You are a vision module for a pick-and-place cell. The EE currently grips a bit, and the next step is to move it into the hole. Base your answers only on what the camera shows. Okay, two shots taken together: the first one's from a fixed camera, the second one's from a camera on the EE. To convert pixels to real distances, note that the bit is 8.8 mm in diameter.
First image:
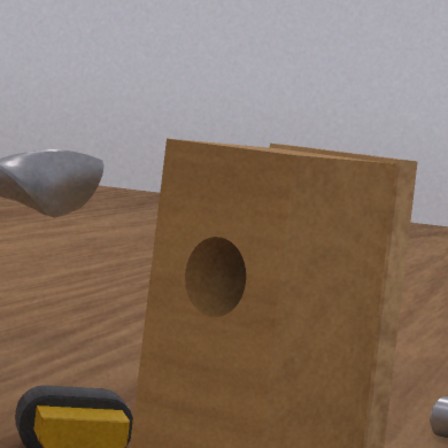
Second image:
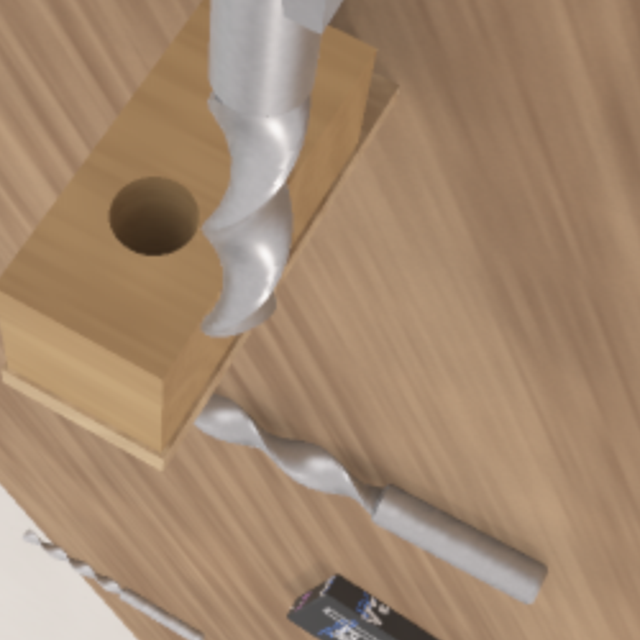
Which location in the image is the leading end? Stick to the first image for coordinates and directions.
[84, 185]
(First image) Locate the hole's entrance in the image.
[215, 276]
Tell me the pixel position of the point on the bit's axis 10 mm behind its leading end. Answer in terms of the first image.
[27, 182]
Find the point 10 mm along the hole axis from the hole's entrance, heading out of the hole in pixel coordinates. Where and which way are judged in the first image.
[162, 277]
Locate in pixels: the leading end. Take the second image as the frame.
[239, 315]
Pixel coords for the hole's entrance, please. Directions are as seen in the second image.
[154, 215]
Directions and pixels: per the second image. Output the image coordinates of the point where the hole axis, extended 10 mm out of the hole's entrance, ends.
[154, 171]
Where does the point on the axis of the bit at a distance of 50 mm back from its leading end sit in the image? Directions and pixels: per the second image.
[264, 42]
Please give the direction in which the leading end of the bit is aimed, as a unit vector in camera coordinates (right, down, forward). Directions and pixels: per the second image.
[-0.05, 0.49, 0.87]
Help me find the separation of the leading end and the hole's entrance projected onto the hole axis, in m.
0.0088 m
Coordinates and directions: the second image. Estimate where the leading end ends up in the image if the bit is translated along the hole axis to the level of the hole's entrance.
[235, 349]
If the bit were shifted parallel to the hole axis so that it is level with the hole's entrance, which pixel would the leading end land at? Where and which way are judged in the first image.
[132, 187]
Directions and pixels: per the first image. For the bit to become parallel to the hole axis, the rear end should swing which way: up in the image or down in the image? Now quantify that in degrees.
0 degrees
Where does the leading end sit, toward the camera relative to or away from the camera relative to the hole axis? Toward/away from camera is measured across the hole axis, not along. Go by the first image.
away
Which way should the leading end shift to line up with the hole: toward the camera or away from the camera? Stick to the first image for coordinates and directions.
toward
